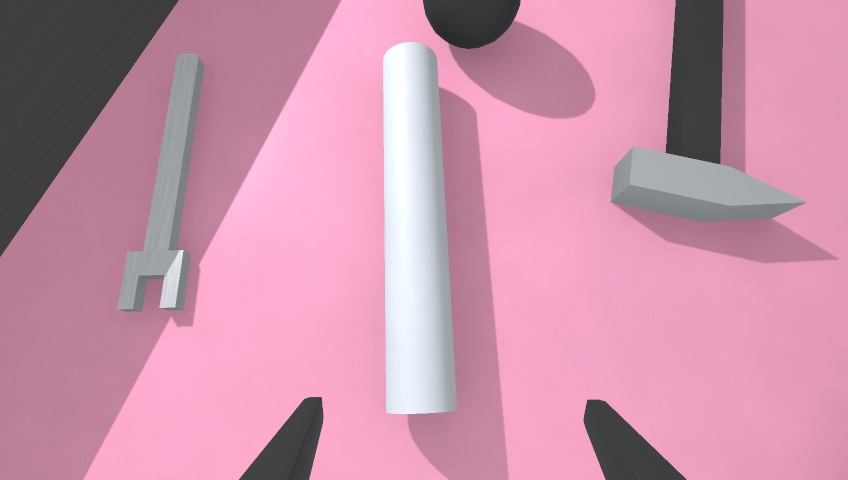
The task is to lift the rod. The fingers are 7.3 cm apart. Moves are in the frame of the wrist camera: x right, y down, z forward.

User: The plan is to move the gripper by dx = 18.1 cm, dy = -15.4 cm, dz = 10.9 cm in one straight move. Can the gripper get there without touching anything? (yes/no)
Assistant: yes

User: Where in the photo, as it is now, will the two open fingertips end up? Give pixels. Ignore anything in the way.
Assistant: (711, 37) and (846, 39)

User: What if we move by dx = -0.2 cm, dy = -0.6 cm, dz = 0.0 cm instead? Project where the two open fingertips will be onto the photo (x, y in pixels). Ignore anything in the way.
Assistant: (316, 387) and (579, 389)

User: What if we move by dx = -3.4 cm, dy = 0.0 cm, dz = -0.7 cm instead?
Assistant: (185, 418) and (465, 420)
